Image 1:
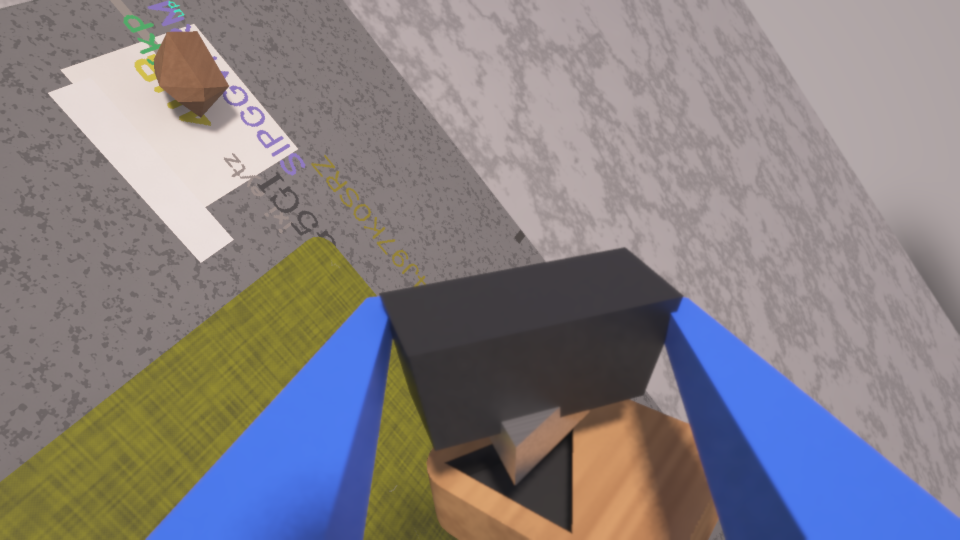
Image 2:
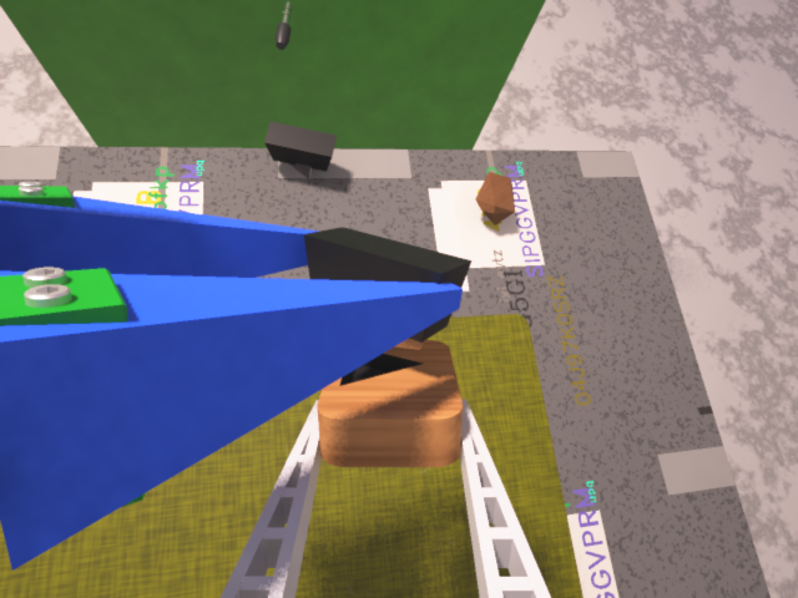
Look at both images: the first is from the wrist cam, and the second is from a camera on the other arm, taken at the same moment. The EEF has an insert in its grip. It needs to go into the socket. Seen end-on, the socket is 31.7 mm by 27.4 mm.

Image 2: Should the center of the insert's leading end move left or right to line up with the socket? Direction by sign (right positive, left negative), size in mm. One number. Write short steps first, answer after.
Leading end at (376,333), socket at (371,363)
Gap along the axis ≈ 10.7 mm
Pushed straight in, it lands at (377,361)
Its miss has a component of 5.7 px right
Scale that way ≈ 2.89 px/mm
Offset = 5.7 / 2.89 = 2.0 mm
Answer: -2.0

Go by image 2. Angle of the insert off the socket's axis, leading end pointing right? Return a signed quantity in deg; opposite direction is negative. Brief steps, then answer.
Leading end at (376,333)
30 mm back along its center line: (385,248)
If it were straight, that would be at (374,247)
The difference has a component of 10.3 px right
At about 3.13 px/mm, that's 10.3 / 3.13 = 3.3 mm
Its back end leans asin(3.3 / 30) = 6° that way, so its leading end points left
Answer: -6

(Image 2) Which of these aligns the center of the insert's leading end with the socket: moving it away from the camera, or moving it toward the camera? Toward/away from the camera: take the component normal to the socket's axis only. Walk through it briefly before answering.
Image 2: leading end at (376,333), socket at (371,363)
Image 1: leading end at (525,421), socket at (529,465)
Let g be the gap along the axis, d the offset away from image 2's camera, and s the offset to the right in image 2
s ≈ 2.0 mm
In image 2 it looks 10.2 mm out along the axis: 0.9 g + 0.44 d = 10.2
In image 1 it looks 0.0 mm across the axis (right is positive): -0.83 d + 0.55 s = 0.0
Solving: g = 10.7 mm, d = 1.3 mm
Answer: toward

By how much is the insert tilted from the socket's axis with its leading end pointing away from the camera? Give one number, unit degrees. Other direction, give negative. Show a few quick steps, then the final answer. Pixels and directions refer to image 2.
If it were straight, the insert would be seen about 67° from end-on
It's seen about 65° from end-on
Its back end leans 67 - 65 = 2° toward the camera, so its leading end points away from the camera
Answer: 2

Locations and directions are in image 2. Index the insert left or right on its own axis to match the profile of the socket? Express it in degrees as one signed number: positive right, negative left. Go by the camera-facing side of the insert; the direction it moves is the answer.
32

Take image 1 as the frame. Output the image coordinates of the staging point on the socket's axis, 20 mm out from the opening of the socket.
(523,396)

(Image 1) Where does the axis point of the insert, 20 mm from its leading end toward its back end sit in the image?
(528,341)

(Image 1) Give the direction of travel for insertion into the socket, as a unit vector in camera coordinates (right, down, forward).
[0.09, 0.83, 0.55]

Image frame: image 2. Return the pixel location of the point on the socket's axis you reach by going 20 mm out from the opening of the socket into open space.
(370,309)

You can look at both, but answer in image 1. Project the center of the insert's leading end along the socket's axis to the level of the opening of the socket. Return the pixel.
(528,456)
